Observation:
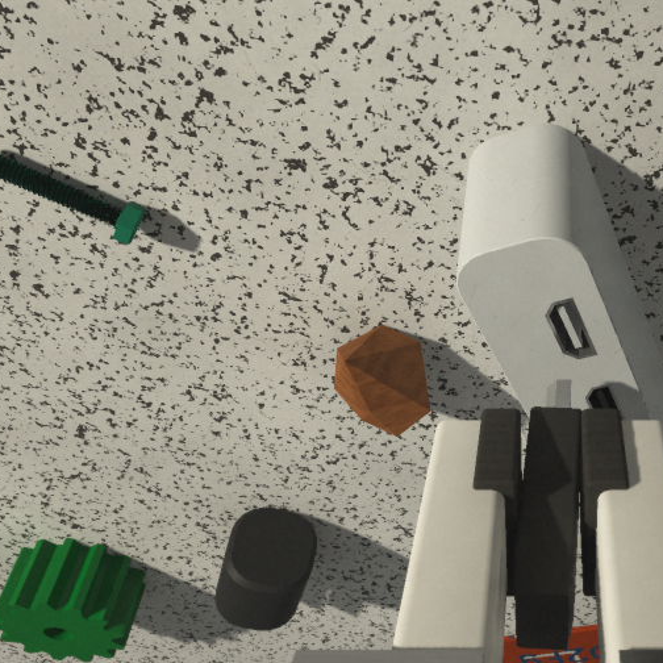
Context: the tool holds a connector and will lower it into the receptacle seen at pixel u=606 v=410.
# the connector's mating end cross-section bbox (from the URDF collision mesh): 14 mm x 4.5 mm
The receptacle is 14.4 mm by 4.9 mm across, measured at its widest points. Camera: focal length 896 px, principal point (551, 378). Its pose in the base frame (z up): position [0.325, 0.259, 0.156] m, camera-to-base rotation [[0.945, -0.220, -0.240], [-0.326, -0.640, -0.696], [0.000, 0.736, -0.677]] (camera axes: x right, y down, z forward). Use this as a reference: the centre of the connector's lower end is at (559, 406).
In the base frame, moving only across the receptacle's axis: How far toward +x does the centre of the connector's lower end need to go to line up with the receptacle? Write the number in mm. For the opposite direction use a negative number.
6.2
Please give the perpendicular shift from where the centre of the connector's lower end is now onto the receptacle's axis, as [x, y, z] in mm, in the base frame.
[6.2, -12.4, 0.0]
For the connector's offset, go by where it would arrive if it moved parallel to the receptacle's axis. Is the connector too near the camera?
Yes
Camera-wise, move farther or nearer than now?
Farther
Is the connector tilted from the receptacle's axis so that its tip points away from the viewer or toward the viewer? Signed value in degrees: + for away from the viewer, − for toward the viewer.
7.5
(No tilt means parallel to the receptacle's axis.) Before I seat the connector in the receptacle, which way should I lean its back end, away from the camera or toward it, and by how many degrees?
Away from the camera, by 7.5 degrees.
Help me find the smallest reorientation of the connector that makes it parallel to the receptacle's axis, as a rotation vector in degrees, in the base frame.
[8, 1, 0]
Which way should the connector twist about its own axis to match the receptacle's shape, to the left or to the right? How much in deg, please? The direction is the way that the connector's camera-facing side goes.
19.0 deg left
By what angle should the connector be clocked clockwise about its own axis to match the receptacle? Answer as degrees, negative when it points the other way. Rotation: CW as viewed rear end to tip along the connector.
-19.0
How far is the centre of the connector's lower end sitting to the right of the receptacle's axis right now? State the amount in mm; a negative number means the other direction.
-9.4
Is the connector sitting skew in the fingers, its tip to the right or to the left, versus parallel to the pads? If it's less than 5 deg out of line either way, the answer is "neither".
neither
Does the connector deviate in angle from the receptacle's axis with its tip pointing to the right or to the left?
right
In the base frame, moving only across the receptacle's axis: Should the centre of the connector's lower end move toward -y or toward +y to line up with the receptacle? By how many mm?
12.4 mm -y
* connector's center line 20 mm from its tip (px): (553, 481)
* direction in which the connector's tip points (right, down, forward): [0.06, -0.64, 0.76]
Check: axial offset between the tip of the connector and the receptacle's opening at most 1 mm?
no
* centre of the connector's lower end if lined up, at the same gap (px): (607, 437)
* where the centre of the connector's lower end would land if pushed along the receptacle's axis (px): (558, 378)
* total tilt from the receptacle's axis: 8.1 deg
